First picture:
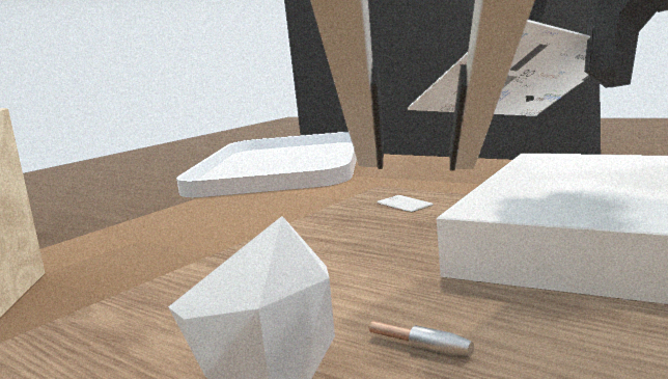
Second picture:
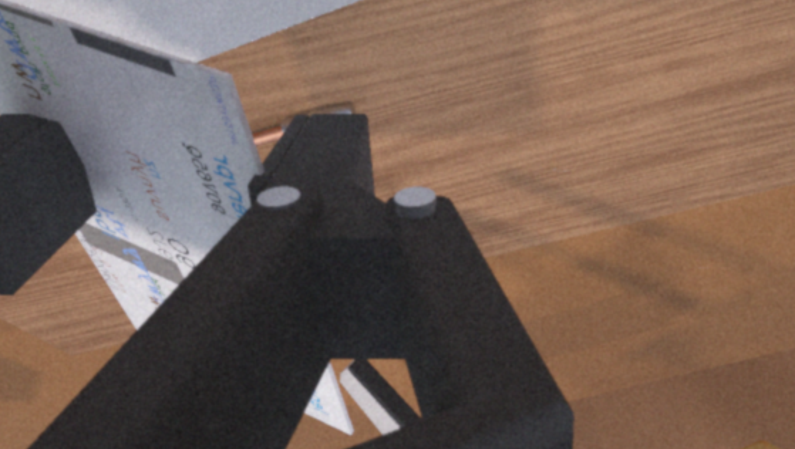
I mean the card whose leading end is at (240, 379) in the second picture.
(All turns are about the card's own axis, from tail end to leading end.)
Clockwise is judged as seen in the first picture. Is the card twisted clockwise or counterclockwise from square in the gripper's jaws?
Counterclockwise
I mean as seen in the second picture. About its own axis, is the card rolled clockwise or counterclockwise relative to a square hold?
Clockwise
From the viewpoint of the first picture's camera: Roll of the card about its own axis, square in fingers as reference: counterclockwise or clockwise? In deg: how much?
Counterclockwise, 26°
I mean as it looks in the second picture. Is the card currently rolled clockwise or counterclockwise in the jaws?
Clockwise
